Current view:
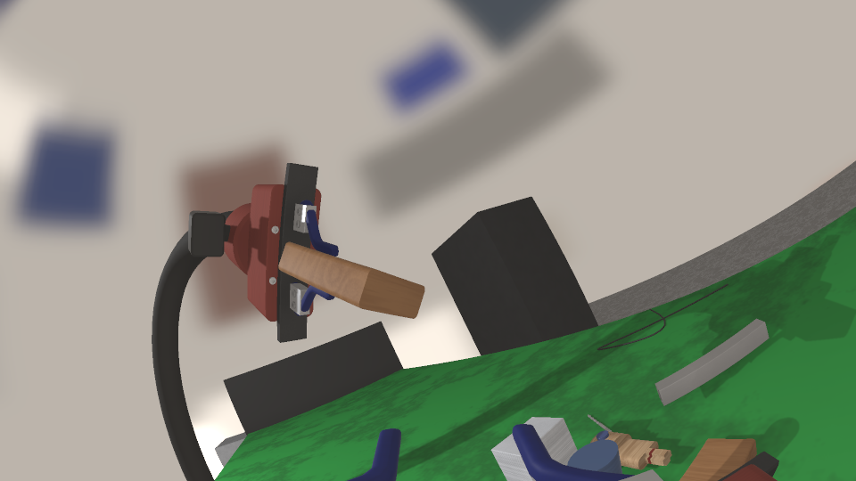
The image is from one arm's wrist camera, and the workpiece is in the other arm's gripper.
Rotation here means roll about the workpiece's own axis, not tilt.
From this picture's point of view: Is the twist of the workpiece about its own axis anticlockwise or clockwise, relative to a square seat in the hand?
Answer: Clockwise
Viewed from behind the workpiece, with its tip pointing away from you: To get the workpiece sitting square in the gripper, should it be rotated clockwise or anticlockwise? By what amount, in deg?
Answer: Clockwise, 18°
